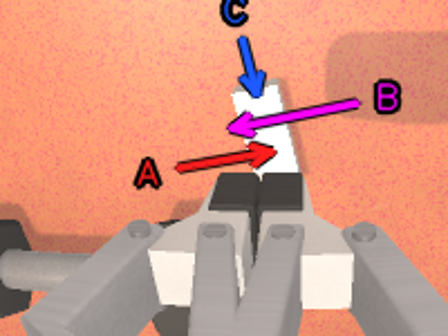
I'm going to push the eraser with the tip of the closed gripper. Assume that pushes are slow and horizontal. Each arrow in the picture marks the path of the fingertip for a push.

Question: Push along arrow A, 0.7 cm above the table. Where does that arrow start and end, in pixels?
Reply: From (179, 168) to (270, 152)

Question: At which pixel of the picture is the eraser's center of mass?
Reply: (268, 135)

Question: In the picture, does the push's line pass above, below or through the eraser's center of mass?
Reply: Below it

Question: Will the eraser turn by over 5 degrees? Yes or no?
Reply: Yes
